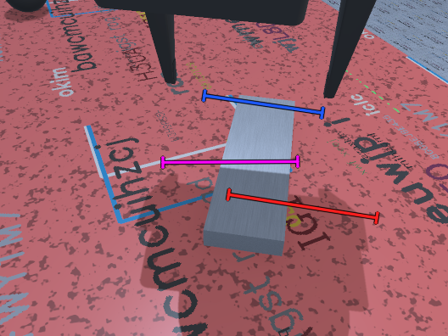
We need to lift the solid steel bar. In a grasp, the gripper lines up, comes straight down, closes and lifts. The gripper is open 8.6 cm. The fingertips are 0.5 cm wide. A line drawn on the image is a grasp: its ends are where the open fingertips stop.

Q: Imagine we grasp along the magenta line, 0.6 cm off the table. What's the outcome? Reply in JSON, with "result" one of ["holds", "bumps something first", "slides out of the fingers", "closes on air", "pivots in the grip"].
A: {"result": "holds"}
